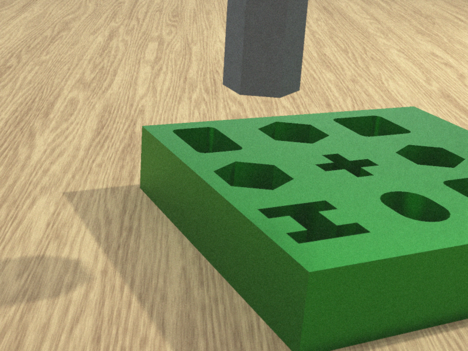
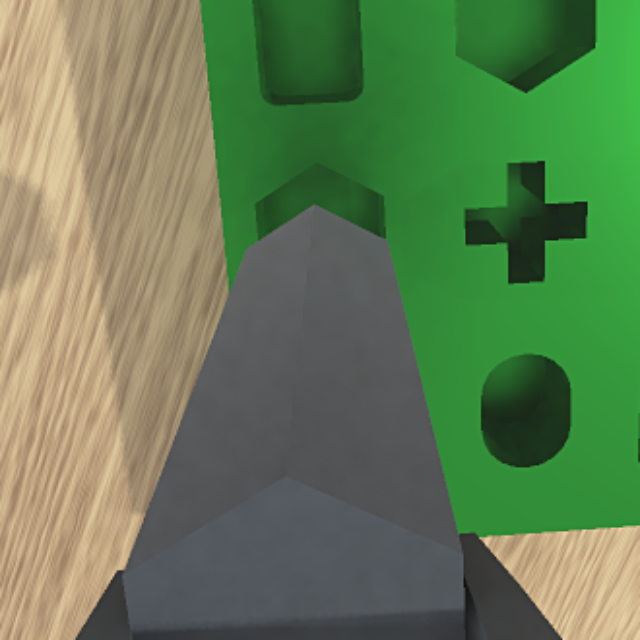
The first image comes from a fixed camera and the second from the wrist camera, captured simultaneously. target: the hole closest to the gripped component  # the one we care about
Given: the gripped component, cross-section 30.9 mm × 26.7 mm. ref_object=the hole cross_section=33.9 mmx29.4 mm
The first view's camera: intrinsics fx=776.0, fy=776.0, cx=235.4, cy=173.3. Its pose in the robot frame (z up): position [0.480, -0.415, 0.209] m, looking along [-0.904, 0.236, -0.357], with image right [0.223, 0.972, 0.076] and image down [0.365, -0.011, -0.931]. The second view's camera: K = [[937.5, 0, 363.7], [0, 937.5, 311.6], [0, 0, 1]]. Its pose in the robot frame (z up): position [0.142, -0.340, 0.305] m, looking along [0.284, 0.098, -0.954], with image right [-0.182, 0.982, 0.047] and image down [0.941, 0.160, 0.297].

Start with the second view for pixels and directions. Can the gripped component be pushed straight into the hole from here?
Yes. It's lined up and straight, so guide it straight in.
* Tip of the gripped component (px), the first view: (261, 87)
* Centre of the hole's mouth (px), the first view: (253, 175)
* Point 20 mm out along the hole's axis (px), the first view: (257, 129)
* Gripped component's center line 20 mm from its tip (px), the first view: (264, 37)
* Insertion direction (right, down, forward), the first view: [-0.08, 0.93, 0.36]
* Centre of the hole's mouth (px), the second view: (322, 236)
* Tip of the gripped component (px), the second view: (319, 283)
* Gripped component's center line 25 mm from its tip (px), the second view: (317, 324)
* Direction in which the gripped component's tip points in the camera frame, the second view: [-0.03, -0.30, 0.95]
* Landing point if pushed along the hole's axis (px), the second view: (319, 239)
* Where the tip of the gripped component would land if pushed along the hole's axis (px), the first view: (253, 175)
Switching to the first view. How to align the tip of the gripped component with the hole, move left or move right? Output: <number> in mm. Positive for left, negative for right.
-0.2
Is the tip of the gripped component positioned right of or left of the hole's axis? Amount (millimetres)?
Left, 0.2 mm
